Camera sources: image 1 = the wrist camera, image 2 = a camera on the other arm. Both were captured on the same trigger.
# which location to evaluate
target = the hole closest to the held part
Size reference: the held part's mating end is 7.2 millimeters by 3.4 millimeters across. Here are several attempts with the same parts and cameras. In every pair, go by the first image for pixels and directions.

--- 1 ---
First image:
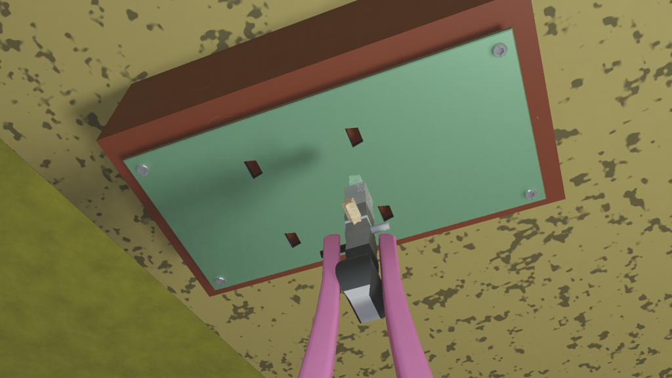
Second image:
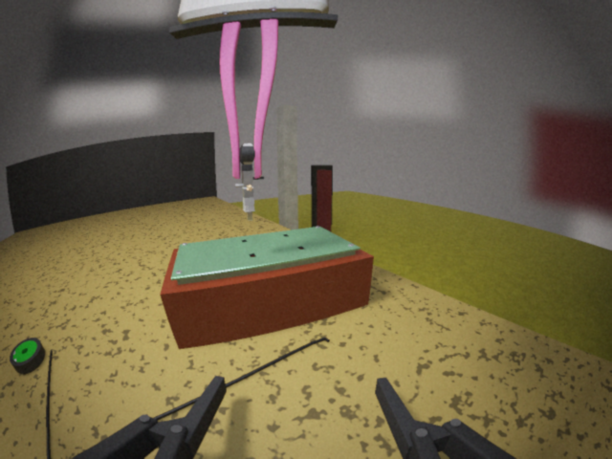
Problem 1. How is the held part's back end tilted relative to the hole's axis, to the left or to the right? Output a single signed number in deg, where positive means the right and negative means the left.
0

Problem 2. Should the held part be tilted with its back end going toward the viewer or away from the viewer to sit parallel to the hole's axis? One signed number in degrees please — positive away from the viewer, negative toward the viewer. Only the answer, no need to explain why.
0

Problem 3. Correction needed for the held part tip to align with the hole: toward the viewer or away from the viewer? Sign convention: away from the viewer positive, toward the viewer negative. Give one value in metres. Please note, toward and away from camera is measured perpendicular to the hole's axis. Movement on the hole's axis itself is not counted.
0.000

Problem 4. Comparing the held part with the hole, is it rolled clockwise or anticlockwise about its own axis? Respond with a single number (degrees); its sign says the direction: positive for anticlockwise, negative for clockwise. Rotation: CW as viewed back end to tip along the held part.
0

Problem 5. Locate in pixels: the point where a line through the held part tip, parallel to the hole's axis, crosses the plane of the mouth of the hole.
(354, 137)

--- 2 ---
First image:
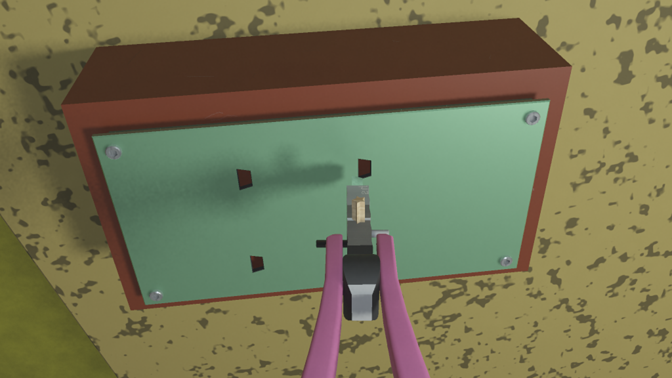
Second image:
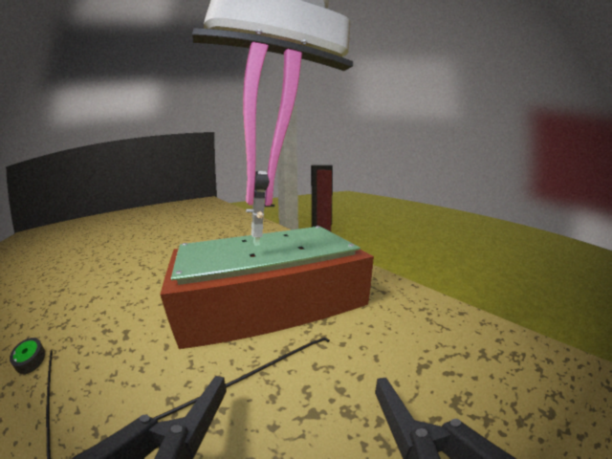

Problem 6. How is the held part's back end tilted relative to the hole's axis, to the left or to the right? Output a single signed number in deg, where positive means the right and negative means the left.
-6

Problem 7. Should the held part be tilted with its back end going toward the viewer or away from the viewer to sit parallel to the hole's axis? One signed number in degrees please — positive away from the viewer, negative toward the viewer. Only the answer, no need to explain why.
2

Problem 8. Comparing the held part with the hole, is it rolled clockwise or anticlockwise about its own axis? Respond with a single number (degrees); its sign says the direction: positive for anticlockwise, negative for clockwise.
-1

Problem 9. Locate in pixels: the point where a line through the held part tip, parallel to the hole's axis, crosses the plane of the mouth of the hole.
(353, 170)

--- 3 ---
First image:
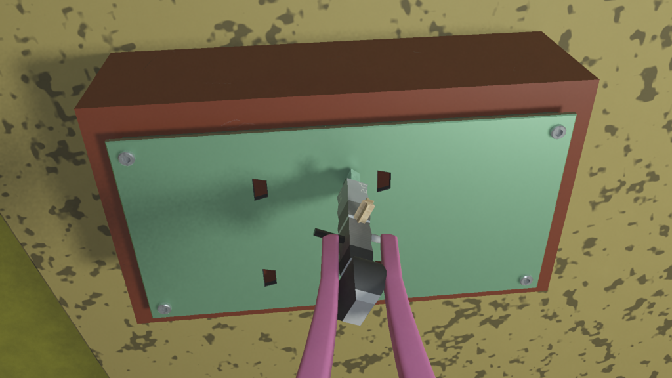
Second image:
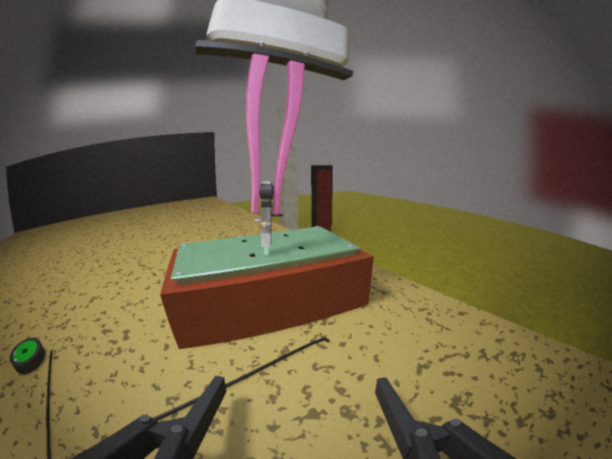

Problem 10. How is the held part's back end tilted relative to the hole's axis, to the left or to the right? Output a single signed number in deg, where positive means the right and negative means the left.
-6

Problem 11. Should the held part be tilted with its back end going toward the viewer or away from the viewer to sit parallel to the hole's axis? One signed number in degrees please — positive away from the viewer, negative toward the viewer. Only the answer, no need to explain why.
-5

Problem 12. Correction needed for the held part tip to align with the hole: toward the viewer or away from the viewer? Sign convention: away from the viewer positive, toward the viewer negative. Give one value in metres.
0.005

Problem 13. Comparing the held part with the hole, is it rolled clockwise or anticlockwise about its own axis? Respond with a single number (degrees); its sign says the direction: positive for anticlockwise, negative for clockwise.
-23

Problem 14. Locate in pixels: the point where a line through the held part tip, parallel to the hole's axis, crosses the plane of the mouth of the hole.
(351, 176)

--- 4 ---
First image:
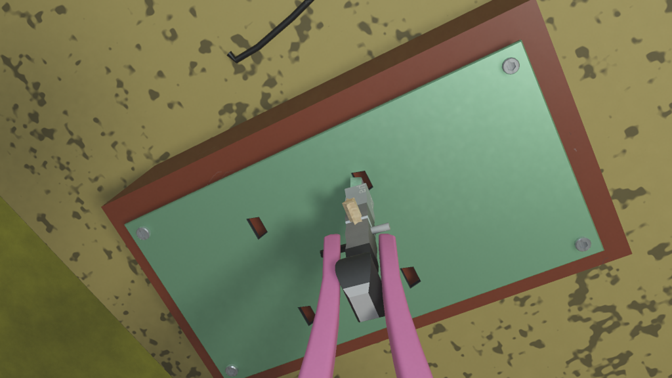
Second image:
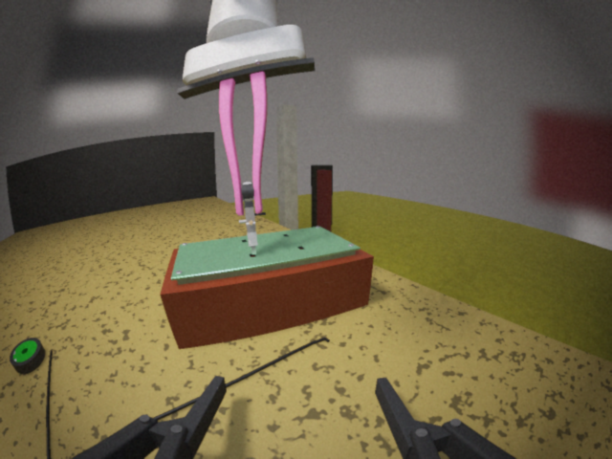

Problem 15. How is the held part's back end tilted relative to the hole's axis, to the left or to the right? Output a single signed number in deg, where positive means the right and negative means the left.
9

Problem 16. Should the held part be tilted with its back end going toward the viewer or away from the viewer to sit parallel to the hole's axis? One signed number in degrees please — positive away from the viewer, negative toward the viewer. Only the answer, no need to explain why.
-12

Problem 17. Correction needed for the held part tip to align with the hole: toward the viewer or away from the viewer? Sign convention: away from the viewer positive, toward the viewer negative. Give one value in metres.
-0.001

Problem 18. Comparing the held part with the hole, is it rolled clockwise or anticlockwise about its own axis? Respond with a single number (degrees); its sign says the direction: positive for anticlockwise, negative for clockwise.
-8

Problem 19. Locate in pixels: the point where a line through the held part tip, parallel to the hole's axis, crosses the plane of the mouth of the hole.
(359, 183)
